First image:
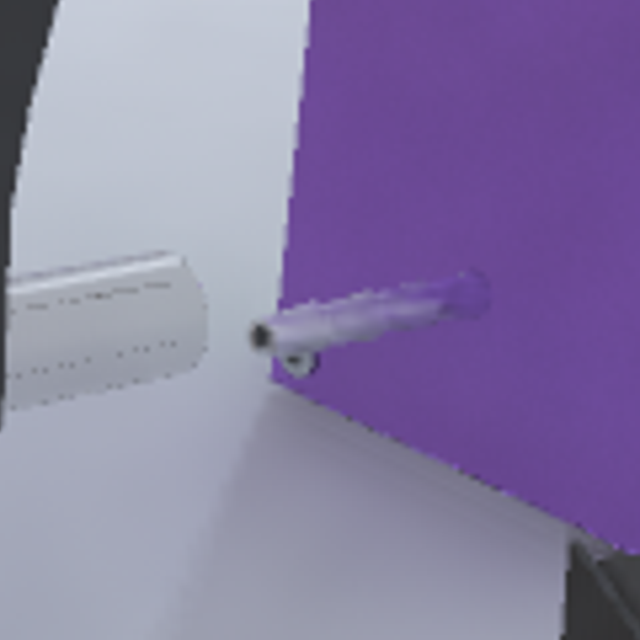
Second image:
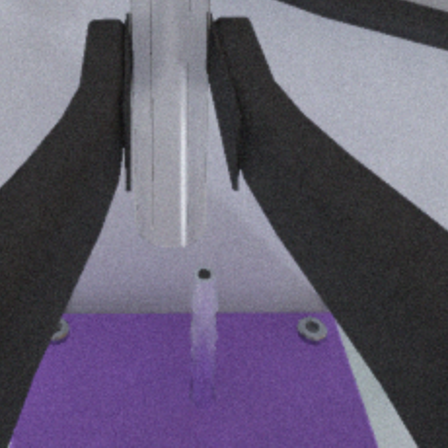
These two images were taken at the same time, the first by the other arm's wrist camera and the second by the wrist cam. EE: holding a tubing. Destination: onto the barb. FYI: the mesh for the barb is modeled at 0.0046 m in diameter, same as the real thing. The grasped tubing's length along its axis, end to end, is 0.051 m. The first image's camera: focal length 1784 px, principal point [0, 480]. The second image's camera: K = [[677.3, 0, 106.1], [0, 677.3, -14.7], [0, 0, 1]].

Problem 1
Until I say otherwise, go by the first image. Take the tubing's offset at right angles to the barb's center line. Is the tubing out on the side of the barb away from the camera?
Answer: No

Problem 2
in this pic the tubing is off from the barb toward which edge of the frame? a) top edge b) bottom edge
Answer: a

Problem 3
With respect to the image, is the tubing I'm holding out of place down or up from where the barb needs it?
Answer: up

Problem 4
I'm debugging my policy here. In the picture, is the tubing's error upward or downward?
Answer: Upward
